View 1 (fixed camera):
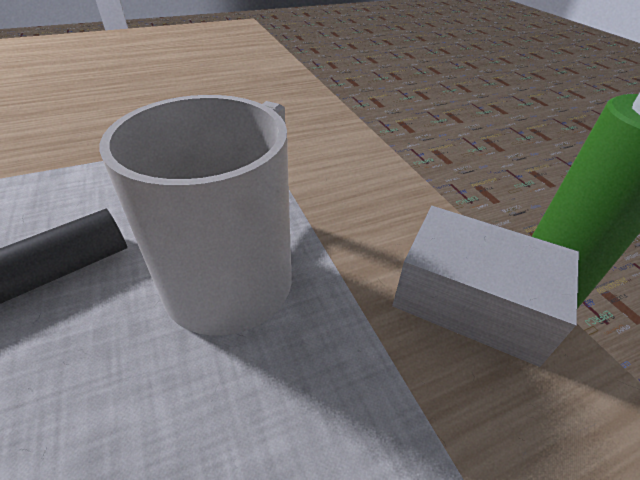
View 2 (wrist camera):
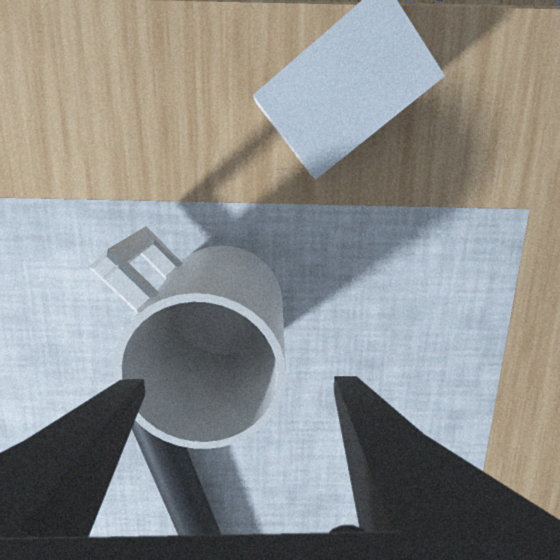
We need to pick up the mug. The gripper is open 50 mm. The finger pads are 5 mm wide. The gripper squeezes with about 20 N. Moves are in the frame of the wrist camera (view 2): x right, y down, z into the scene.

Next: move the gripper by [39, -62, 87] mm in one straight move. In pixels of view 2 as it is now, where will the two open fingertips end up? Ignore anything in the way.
[286, 205] and [394, 204]

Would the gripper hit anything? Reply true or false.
false
